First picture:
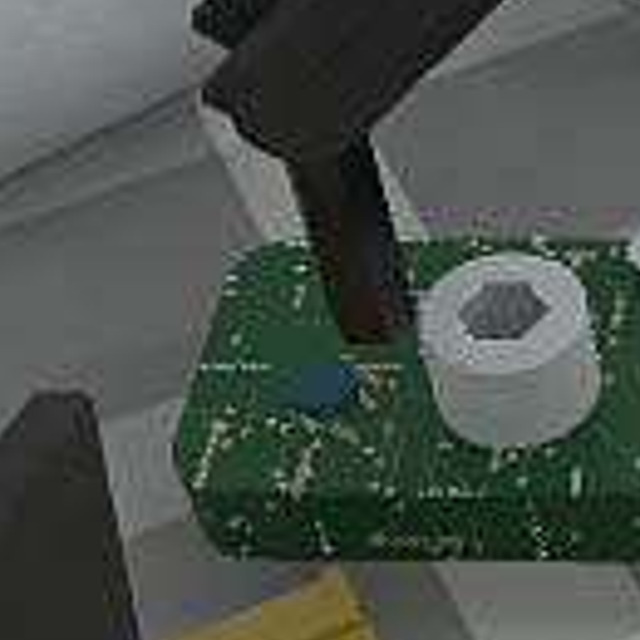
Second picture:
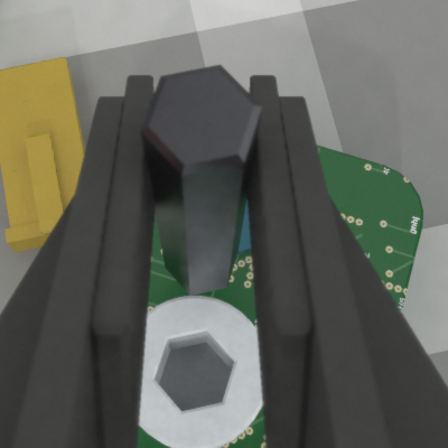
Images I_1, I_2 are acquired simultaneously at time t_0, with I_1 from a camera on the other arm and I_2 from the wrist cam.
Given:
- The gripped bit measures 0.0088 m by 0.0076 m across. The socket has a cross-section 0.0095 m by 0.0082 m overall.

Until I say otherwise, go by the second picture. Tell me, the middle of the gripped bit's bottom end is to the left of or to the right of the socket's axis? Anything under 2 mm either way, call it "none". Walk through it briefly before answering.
Tip at [201, 261], socket at [194, 370]
Gap along the axis ≈ 1.4 mm
Pushed straight in, it lands at [201, 263]
Its miss has a component of 7.1 px to the right
Scale that way ≈ 8.51 px/mm
Offset = 7.1 / 8.51 = 0.8 mm
So: none
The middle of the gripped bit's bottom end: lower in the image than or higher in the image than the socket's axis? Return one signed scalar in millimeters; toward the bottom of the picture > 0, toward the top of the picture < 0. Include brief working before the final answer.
Tip at [201, 261], socket at [194, 370]
Gap along the axis ≈ 1.4 mm
Pushed straight in, it lands at [201, 263]
Its miss has a component of 106.7 px toward the top of the picture
Scale that way ≈ 8.61 px/mm
Offset = 106.7 / 8.61 = 12.4 mm
So: -12.4
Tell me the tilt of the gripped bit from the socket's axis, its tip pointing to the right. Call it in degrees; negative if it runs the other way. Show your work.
Tip at [201, 261]
30 mm back along its center line: [201, 189]
If it were straight, that would be at [201, 189]
The difference has a component of 0.0 px to the left
At about 11.31 px/mm, that's 0.0 / 11.31 = 0.0 mm
Its upper end leans asin(0.0 / 30) = 0° that way
So: 0
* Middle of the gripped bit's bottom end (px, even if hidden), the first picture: [375, 320]
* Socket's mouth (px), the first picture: [501, 309]
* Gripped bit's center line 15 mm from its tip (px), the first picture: [344, 210]
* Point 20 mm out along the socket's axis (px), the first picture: [467, 160]
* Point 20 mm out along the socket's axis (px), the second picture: [192, 349]
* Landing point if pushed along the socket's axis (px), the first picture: [378, 330]
